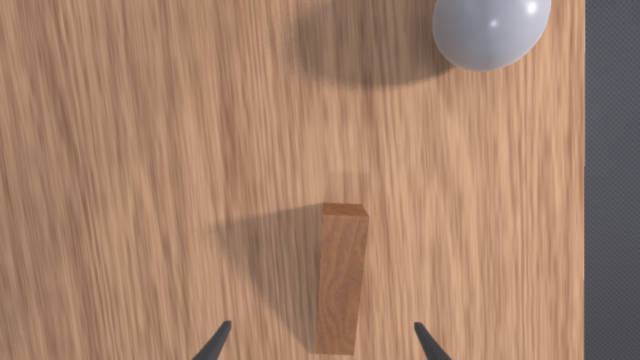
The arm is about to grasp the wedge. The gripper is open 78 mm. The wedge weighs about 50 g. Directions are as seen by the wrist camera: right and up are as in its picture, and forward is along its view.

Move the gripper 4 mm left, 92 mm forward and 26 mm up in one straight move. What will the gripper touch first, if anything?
Nothing

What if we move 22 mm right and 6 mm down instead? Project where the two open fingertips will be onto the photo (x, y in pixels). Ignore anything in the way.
(283, 337) and (465, 339)

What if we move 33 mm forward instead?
(247, 298) and (397, 299)

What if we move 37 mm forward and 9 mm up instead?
(249, 279) and (395, 280)
